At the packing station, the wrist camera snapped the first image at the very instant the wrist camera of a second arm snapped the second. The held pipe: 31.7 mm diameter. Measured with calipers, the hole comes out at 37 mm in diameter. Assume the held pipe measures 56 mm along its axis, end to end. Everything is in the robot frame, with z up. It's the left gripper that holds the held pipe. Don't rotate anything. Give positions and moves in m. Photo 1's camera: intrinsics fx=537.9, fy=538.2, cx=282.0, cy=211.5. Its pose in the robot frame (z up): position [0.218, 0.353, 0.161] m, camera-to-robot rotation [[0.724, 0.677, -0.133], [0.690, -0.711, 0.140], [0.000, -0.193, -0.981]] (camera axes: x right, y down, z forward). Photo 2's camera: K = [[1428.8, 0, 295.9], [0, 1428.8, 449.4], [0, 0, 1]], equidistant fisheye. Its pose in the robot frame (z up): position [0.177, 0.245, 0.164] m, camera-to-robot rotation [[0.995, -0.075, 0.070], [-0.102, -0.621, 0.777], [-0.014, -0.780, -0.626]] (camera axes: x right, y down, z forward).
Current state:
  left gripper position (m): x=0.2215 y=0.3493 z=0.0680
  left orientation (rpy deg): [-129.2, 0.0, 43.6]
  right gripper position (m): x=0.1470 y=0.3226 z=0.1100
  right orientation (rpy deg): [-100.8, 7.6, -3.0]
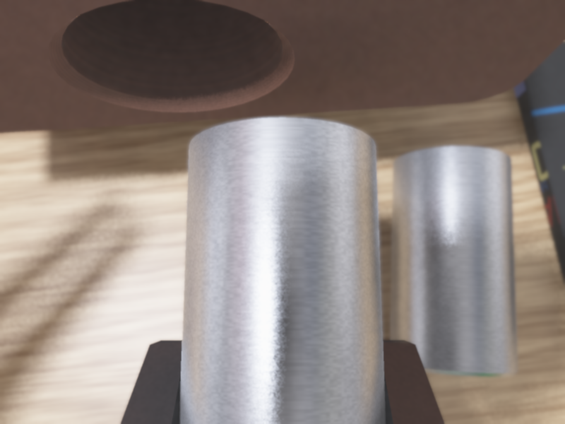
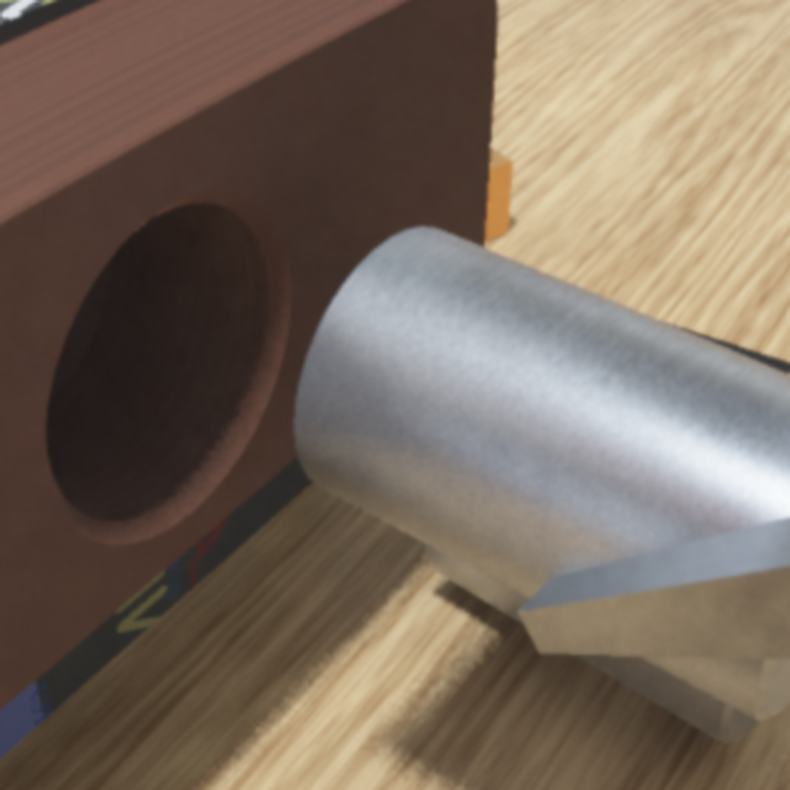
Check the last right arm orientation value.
[-100.8, 7.6, -3.0]
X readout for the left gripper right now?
0.2215
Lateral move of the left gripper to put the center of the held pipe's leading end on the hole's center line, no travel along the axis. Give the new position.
x=0.2099 y=0.3366 z=0.0701
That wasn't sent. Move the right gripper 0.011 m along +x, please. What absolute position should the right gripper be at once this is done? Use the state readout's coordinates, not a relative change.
x=0.1580 y=0.3226 z=0.1100
